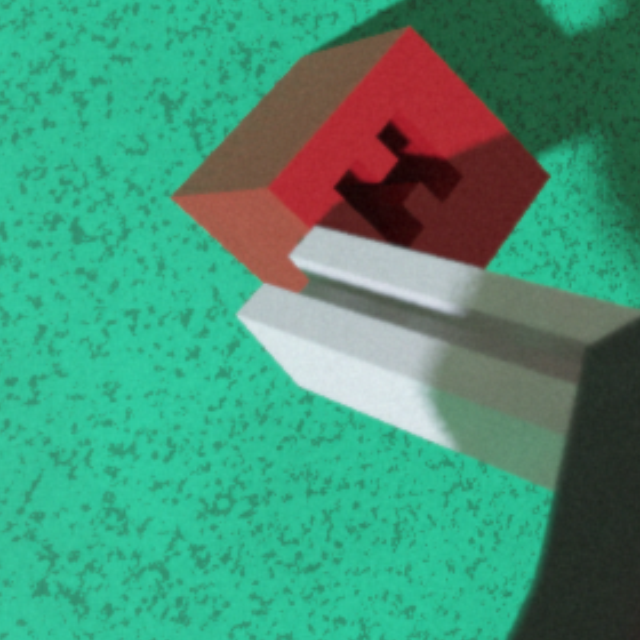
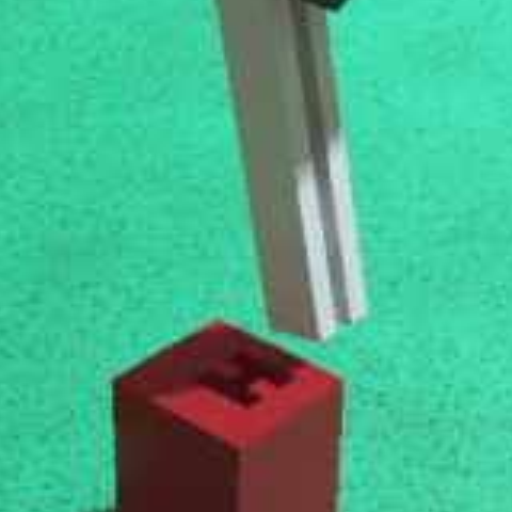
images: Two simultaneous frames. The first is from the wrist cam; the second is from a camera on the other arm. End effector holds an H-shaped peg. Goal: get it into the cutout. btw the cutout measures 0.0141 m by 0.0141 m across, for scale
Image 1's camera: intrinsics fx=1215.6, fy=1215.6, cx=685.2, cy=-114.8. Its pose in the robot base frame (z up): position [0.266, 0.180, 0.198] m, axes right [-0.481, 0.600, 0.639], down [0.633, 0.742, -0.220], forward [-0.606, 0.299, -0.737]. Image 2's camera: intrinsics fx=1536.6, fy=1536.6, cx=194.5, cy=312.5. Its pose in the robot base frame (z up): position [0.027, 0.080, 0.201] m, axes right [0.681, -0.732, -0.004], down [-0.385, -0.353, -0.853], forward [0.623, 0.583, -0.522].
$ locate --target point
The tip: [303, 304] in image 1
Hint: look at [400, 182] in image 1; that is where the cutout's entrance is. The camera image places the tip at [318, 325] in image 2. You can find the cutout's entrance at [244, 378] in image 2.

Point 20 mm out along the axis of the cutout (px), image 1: [473, 175]
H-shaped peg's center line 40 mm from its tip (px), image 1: [511, 373]
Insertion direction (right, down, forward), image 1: [-0.64, 0.22, 0.74]
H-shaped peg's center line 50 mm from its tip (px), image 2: [281, 77]
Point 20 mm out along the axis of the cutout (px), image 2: [246, 287]
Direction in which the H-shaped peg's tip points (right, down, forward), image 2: [0.17, 0.91, 0.37]
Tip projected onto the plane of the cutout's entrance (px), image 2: [317, 336]
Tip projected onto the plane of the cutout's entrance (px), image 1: [295, 303]

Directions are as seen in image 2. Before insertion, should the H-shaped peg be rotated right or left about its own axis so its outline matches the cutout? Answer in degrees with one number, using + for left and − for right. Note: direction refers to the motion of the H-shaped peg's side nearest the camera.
-3

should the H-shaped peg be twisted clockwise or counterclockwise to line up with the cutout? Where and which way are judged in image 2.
counterclockwise

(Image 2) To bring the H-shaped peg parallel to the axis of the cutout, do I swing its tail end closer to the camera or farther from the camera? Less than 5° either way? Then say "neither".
Closer

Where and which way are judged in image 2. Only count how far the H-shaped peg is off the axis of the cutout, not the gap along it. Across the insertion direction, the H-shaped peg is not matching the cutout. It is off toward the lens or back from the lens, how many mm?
Back from the lens, 16 mm.

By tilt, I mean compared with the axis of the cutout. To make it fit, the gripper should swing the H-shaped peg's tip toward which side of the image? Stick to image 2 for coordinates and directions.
Left

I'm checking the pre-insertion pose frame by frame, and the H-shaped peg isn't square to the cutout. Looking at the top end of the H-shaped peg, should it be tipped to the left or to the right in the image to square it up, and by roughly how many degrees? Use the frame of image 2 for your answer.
To the right, about 10°
